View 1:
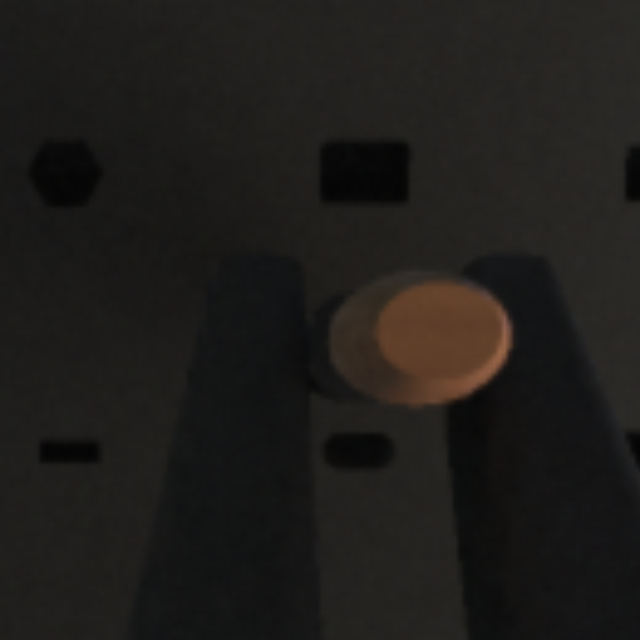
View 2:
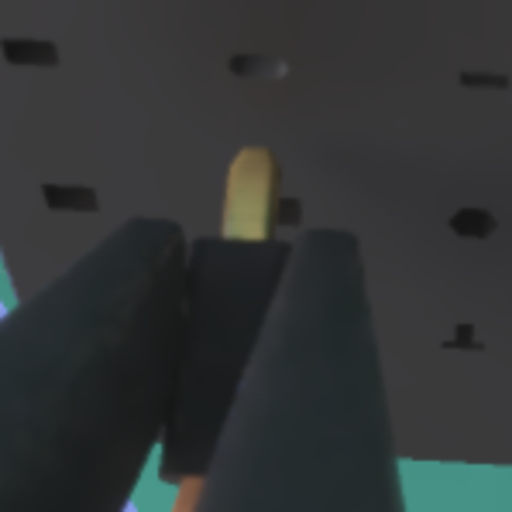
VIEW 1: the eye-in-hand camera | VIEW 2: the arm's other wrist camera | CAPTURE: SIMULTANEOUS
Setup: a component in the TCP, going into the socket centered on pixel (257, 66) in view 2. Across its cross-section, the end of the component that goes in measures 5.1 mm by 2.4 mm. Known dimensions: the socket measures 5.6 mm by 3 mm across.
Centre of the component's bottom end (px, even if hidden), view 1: (363, 356)
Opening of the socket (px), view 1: (358, 451)
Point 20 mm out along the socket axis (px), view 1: (379, 550)
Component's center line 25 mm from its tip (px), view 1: (387, 348)
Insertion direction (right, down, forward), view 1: [0.00, -0.30, 0.95]
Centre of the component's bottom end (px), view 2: (258, 151)
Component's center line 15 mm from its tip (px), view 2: (240, 296)
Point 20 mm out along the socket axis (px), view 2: (218, 227)
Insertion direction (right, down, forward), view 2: [0.05, -0.70, 0.71]
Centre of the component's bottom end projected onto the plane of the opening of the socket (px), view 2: (263, 128)
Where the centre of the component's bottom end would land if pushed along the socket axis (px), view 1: (360, 343)
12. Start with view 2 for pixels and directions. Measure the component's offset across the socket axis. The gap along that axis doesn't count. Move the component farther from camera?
No
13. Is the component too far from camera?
Yes
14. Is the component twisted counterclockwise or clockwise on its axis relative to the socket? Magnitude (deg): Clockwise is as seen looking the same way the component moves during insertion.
0.0°
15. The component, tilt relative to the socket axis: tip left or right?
Left
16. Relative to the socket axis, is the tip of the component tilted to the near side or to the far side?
Near side
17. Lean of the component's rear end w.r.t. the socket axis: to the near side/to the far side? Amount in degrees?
17.5° to the far side
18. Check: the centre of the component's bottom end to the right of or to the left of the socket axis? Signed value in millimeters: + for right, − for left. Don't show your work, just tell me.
2.0
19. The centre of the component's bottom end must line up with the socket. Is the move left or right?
Left
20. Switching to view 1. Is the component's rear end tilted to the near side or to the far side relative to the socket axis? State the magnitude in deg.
17.9° to the near side
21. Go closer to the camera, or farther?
Farther.
